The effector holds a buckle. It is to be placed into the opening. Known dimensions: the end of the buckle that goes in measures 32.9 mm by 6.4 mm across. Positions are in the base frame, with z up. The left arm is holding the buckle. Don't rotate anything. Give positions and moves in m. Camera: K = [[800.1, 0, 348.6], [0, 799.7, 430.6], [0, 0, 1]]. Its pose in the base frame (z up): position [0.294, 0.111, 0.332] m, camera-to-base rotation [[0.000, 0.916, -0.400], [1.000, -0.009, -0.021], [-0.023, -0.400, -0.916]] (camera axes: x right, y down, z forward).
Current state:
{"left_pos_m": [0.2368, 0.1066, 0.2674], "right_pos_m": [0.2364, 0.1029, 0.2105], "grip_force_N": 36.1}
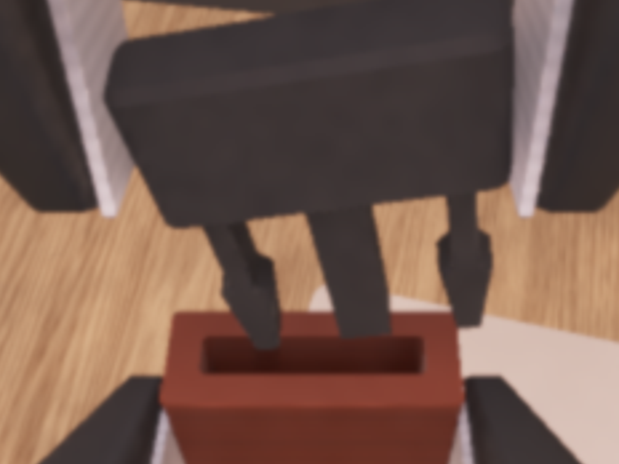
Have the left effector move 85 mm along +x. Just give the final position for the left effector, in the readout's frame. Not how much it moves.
[0.3218, 0.1066, 0.2674]
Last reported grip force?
36.1 N
